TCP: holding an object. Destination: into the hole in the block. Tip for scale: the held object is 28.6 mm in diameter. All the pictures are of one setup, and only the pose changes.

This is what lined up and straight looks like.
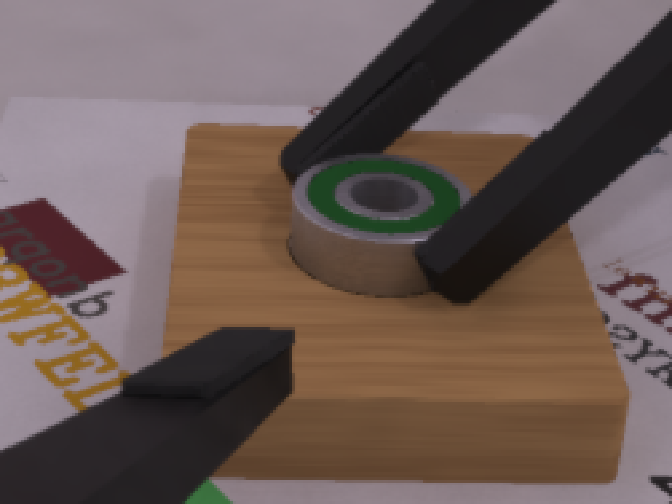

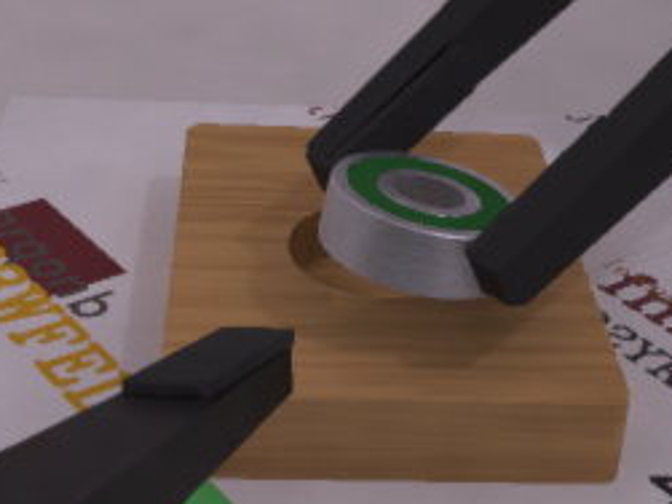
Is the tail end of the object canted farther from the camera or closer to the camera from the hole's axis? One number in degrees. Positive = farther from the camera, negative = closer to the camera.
6
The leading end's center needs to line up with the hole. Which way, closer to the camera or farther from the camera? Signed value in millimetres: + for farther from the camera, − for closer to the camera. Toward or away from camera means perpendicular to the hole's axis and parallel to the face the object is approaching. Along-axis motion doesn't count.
18.2
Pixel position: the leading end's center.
(414, 250)
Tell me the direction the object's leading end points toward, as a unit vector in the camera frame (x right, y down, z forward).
[-0.22, 0.93, 0.30]

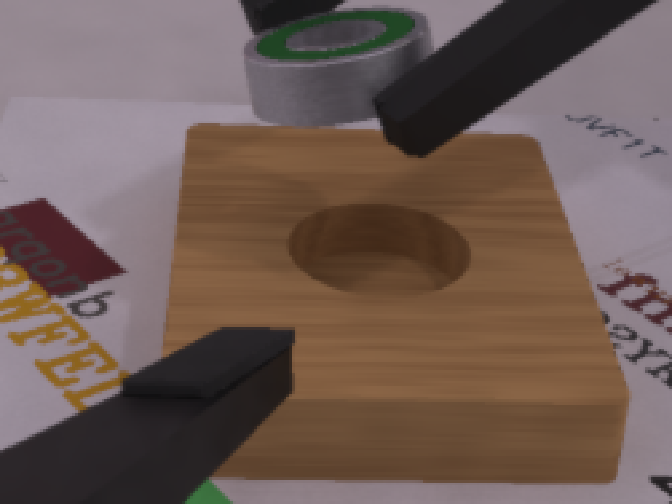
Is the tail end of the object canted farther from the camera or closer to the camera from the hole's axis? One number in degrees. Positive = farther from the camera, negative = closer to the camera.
6
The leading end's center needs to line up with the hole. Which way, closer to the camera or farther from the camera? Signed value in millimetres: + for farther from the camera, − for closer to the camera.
-0.8
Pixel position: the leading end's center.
(345, 93)
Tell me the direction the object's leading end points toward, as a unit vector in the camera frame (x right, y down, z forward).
[0.15, 0.94, 0.29]

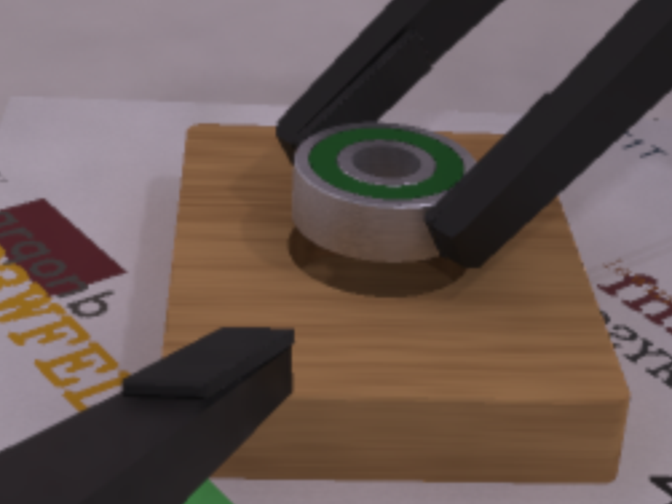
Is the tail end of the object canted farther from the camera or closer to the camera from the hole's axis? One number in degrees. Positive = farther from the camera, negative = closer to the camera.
0
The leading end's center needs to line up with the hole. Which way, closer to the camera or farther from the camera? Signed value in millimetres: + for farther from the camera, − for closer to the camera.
0.0
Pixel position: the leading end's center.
(382, 215)
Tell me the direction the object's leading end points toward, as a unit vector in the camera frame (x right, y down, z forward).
[-0.07, 0.91, 0.40]

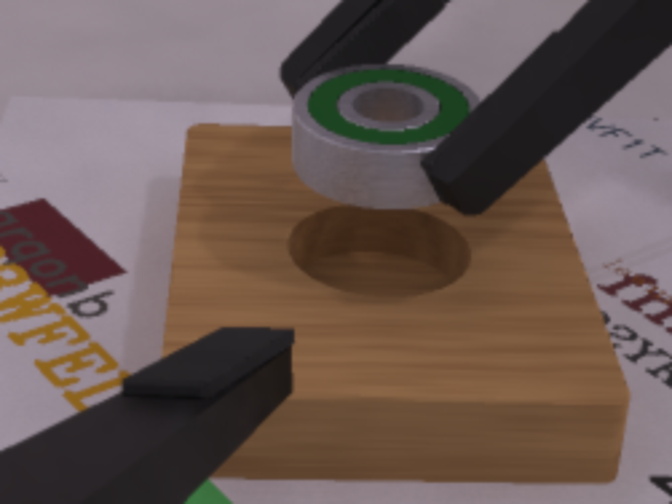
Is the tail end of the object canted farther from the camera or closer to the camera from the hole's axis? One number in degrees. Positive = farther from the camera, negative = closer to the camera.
-3
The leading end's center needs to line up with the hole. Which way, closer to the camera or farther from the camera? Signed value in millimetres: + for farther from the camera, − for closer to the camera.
3.9
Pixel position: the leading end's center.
(386, 159)
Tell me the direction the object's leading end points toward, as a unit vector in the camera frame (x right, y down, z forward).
[-0.03, 0.90, 0.44]

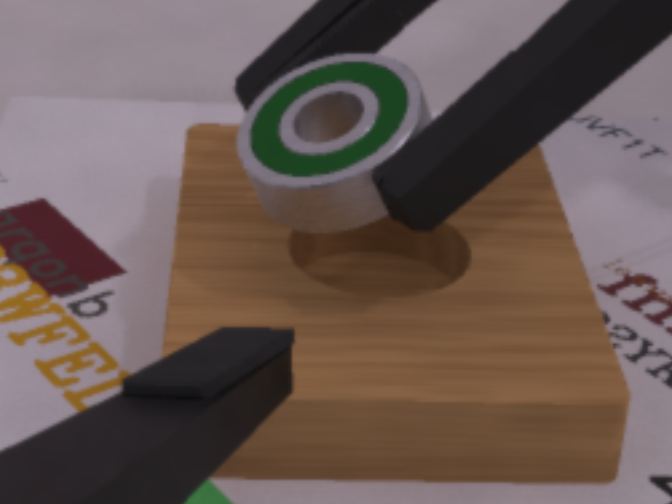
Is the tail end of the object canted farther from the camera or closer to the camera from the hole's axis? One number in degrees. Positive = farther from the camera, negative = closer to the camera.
-17
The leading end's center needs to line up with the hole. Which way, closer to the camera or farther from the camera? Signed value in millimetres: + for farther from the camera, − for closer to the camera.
6.5
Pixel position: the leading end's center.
(347, 162)
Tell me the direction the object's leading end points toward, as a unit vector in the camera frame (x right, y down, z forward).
[0.28, 0.74, 0.61]

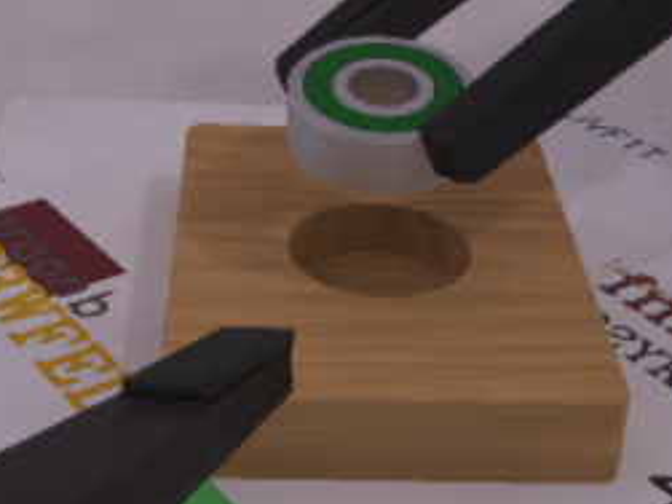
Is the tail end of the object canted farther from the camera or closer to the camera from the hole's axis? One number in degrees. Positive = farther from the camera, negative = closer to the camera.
-9
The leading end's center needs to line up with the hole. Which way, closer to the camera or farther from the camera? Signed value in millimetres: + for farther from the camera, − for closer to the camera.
1.6
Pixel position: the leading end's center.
(379, 137)
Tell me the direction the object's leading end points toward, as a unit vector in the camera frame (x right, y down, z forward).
[-0.05, 0.84, 0.54]

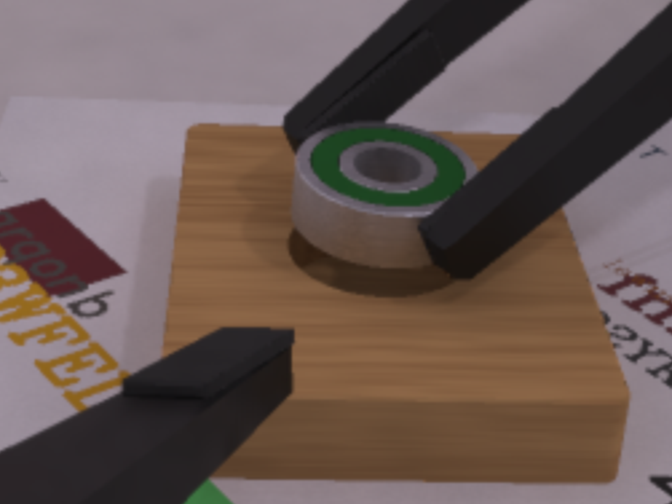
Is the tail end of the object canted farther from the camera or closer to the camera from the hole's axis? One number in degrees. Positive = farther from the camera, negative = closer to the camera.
-2
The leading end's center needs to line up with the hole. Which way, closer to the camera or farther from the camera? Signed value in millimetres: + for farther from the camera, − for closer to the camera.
-0.2
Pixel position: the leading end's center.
(381, 216)
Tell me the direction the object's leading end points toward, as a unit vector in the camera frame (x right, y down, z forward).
[-0.11, 0.89, 0.44]
